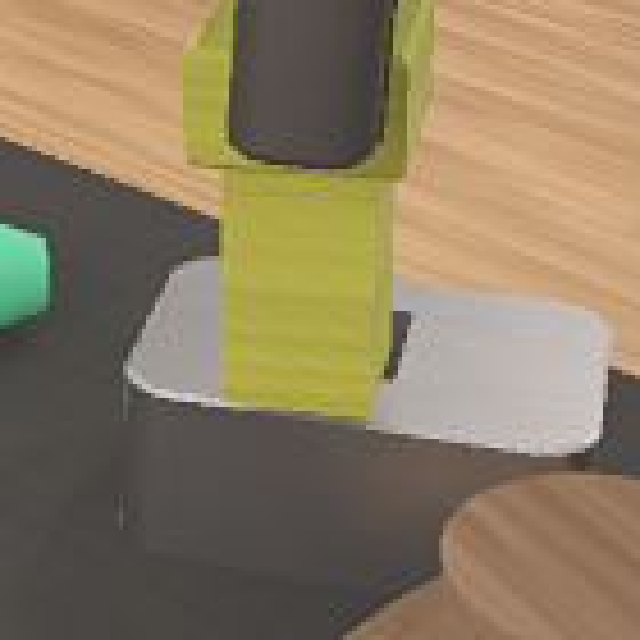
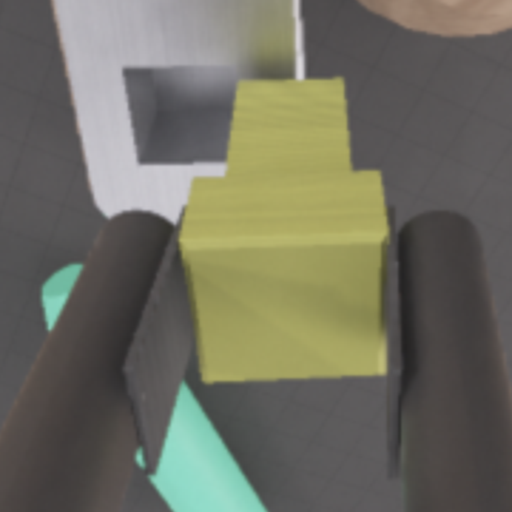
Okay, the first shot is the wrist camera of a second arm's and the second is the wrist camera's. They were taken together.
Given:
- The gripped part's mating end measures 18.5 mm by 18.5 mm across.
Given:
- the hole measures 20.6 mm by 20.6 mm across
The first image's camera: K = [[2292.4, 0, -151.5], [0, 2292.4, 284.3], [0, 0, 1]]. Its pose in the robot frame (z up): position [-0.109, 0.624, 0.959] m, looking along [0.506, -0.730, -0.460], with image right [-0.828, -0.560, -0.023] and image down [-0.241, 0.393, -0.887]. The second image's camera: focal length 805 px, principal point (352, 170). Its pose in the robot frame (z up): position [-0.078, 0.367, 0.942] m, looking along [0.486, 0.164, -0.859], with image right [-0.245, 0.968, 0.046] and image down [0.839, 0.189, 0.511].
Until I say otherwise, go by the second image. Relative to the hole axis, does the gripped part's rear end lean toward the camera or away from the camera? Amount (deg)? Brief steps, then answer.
Leading end at (293, 125)
30 mm back along its center line: (291, 226)
If it were straight, that would be at (289, 217)
The difference has a component of 9.0 px away from the camera
At about 5.49 px/mm, that's 9.0 / 5.49 = 1.6 mm
Its rear end leans asin(1.6 / 30) = 3° that way, so its leading end points toward the camera
Final answer: Away, 3°

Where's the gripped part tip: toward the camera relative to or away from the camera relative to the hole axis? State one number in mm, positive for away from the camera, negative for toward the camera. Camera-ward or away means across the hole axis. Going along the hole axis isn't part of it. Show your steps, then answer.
The second image: leading end at (293, 125), hole at (185, 116)
The first image: leading end at (307, 375), hole at (328, 336)
Let g be the gap along the axis, d the offset away from the second image's camera, and s the offset to the right in the second image
s ≈ 19.7 mm
In the second image it looks -4.1 mm out along the axis: 0.47 g + 0.87 d - 0.12 s = -4.1
In the first image it looks -5.3 mm out along the axis: 0.88 g + 0.16 d - 0.45 s = -5.3
Solving: g = 4.9 mm, d = -4.6 mm
Final answer: -4.6

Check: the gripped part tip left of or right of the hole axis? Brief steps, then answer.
Leading end at (293, 125), hole at (185, 116)
Gap along the axis ≈ 4.9 mm
Pushed straight in, it lands at (293, 113)
Its miss has a component of 106.2 px right
Scale that way ≈ 5.39 px/mm
Offset = 106.2 / 5.39 = 19.7 mm
Final answer: Right

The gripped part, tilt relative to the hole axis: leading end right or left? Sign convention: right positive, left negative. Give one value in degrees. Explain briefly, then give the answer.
Leading end at (293, 125)
30 mm back along its center line: (291, 226)
If it were straight, that would be at (289, 217)
The difference has a component of 3.6 px right
At about 6.6 px/mm, that's 3.6 / 6.6 = 0.5 mm
Its rear end leans asin(0.5 / 30) = 1° that way, so its leading end points left
Final answer: -1
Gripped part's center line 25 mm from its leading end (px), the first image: (310, 199)
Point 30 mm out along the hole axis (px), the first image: (345, 136)
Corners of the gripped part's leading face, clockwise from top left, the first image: (249, 335), (390, 348), (370, 417), (222, 403)
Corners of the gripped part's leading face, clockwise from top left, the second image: (238, 81), (343, 78), (344, 165), (246, 168)
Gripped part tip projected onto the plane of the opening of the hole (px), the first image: (305, 407)

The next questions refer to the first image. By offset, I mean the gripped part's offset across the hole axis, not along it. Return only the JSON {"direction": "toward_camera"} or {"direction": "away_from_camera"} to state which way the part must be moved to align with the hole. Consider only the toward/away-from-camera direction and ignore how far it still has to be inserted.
{"direction": "away_from_camera"}

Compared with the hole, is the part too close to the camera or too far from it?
Too close
